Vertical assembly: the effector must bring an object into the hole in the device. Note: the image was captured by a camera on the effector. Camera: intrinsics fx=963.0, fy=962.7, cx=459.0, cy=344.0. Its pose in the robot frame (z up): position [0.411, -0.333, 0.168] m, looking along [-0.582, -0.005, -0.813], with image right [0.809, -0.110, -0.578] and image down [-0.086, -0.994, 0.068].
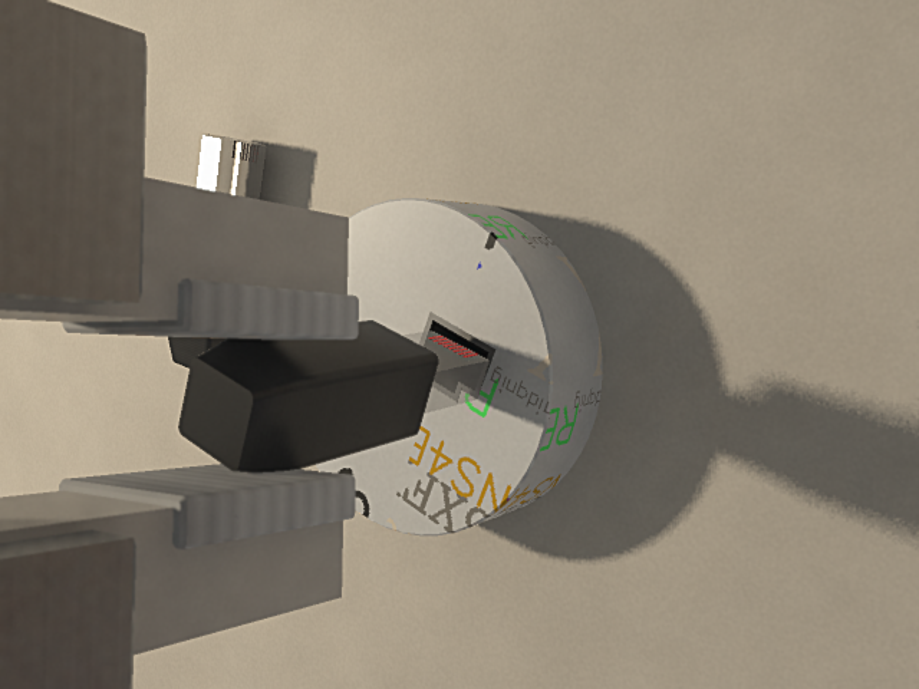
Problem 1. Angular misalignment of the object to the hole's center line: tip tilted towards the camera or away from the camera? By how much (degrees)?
1 degree towards
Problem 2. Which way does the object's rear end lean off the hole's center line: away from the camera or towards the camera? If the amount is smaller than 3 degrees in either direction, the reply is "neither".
neither
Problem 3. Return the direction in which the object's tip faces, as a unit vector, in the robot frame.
[0.01, 0.03, -1.00]
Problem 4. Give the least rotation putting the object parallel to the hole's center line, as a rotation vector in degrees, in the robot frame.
[-2, 0, 0]
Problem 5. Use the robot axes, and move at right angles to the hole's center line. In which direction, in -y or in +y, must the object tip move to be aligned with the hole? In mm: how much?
1.4 mm +y
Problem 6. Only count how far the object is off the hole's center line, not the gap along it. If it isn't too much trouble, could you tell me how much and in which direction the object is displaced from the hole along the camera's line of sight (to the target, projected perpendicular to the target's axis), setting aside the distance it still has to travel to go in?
2.7 mm toward the camera
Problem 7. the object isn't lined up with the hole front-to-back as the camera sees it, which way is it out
forward, toward the camera
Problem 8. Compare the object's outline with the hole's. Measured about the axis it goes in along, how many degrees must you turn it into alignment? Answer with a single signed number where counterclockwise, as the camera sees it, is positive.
-3 degrees
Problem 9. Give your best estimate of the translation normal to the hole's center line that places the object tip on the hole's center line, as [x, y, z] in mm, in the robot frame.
[-2.8, 1.4, 0.0]
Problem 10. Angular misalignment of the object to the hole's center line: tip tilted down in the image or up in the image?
up
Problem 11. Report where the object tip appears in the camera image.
[455, 364]
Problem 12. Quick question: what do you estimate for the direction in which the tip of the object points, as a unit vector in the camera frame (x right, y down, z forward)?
[0.58, -0.10, 0.81]
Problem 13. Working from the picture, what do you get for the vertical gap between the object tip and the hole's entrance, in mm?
3.6
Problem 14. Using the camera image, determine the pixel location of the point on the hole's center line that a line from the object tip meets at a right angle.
[440, 356]
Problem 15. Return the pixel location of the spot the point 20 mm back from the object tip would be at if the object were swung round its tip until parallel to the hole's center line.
[371, 376]
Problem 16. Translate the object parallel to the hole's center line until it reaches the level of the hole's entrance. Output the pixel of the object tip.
[468, 362]
